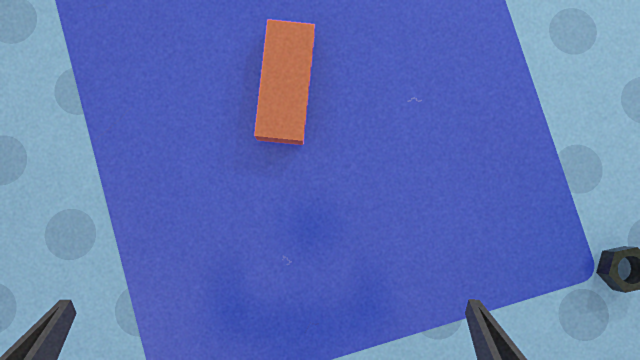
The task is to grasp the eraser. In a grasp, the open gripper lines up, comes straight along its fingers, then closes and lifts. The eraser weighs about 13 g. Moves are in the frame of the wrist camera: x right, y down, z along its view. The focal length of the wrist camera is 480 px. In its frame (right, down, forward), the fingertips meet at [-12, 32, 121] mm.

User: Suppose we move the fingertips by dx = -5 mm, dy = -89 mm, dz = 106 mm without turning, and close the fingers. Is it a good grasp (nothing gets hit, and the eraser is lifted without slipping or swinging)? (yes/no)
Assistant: yes

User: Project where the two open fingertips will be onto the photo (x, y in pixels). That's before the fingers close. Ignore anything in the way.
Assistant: [178, 59] and [388, 60]

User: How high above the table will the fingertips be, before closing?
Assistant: 13 mm

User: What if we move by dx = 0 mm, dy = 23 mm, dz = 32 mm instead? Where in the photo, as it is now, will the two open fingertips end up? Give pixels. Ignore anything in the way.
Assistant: [125, 353] and [436, 353]

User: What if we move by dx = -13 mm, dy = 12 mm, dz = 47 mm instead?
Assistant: [107, 305] and [390, 304]

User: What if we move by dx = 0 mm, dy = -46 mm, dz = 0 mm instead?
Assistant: [74, 122] and [466, 124]

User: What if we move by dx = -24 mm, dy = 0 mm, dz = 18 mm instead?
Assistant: [24, 289] and [366, 289]
